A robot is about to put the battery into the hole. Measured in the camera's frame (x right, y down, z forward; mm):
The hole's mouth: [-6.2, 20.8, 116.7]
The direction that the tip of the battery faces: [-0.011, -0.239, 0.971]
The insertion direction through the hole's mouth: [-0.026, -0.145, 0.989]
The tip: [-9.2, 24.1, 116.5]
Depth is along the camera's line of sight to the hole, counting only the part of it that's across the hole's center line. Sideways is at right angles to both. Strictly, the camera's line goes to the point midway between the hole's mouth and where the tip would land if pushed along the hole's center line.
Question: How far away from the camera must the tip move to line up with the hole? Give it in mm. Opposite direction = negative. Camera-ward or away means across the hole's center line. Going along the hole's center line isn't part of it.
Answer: -3.5
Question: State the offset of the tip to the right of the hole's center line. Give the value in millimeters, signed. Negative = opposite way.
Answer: -2.6
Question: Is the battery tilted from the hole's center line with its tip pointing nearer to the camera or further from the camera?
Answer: nearer
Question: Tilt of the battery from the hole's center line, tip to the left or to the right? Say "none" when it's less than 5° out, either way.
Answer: none
